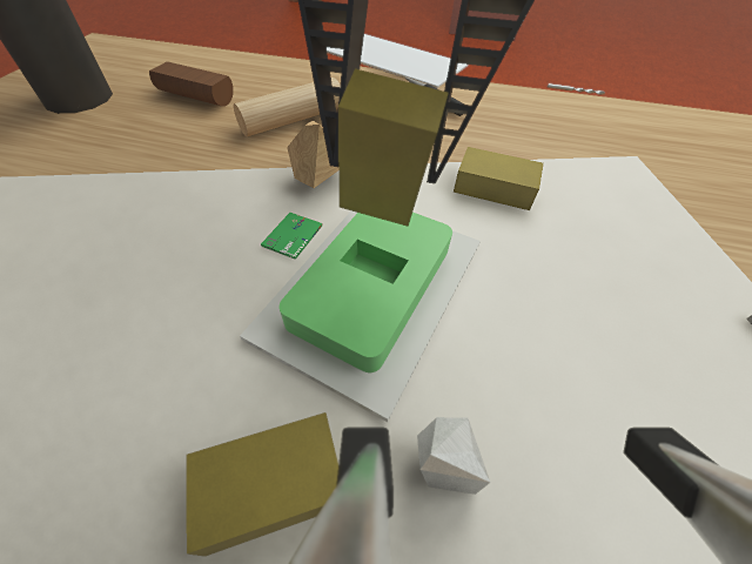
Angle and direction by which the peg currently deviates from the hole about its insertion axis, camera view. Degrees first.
14° counterclockwise
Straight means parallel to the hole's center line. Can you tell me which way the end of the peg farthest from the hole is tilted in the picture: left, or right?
Right
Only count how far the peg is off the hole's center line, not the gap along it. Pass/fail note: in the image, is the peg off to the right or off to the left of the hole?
Off to the right
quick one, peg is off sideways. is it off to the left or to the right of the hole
to the right
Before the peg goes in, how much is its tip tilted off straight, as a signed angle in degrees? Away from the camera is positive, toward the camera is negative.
+15°
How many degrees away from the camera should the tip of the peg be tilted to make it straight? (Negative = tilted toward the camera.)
-15°
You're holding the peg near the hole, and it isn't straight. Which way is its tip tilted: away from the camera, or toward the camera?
away
